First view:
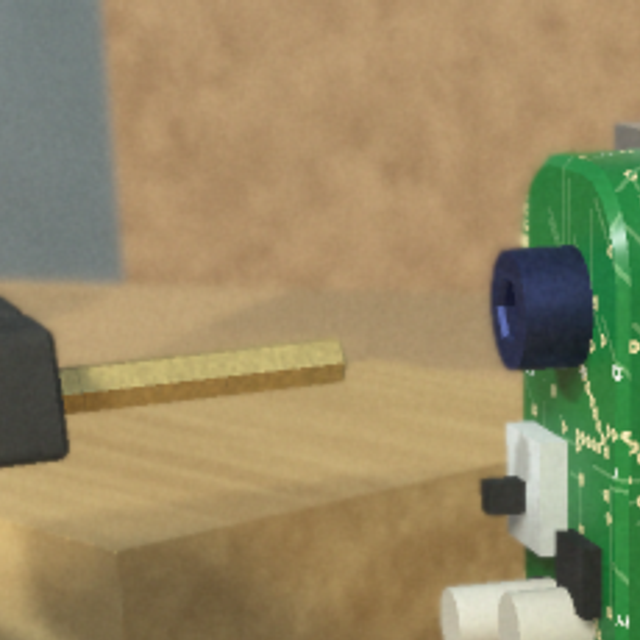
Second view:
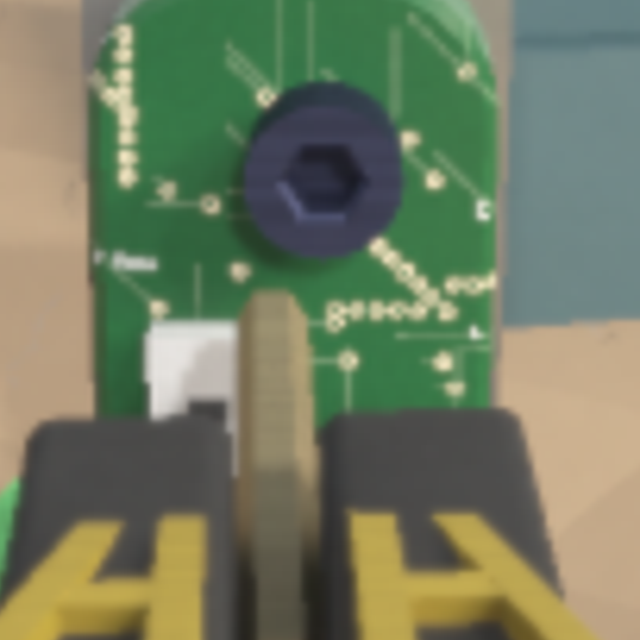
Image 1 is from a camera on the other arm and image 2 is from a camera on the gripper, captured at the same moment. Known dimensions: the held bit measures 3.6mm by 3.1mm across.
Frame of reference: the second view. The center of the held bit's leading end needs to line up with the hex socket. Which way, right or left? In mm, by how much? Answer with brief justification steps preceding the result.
Tip at (271, 319), hex socket at (323, 183)
Gap along the axis ≈ 12.4 mm
Pushed straight in, it lands at (279, 237)
Its miss has a component of 41.0 px left
Scale that way ≈ 18.12 px/mm
Offset = 41.0 / 18.12 = 2.3 mm
Answer: 2.3 mm right
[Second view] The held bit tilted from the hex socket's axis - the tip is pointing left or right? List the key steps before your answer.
Tip at (271, 319)
30 mm back along its center line: (279, 627)
If it were straight, that would be at (246, 603)
The difference has a component of 35.1 px right
At about 25.85 px/mm, that's 35.1 / 25.85 = 1.4 mm
Its rear end leans asin(1.4 / 30) = 3° that way, so its tip points left
Answer: left
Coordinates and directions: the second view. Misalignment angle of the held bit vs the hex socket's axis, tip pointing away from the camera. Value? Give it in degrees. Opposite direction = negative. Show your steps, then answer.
Tip at (271, 319)
30 mm back along its center line: (279, 627)
If it were straight, that would be at (246, 603)
The difference has a component of 23.3 px away from the camera
At about 22.59 px/mm, that's 23.3 / 22.59 = 1.0 mm
Its rear end leans asin(1.0 / 30) = 2° that way, so its tip points towards the camera
Answer: -2
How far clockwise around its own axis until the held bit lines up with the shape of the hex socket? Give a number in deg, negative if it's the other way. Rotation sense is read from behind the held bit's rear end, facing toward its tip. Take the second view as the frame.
+1
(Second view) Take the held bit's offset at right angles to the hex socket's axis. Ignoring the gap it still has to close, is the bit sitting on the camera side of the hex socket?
No
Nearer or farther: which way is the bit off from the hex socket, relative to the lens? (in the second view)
Farther
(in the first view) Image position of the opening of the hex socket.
(507, 310)
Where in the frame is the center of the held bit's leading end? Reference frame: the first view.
(340, 359)
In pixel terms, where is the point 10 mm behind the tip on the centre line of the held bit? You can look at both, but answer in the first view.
(210, 374)
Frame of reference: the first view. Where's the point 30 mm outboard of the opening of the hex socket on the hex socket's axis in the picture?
(107, 335)
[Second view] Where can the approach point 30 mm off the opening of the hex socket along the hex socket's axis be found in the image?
(315, 400)
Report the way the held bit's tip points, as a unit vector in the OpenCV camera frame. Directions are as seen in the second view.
[0.01, -0.39, 0.92]
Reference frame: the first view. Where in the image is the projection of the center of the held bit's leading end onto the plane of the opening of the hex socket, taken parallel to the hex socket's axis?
(498, 348)
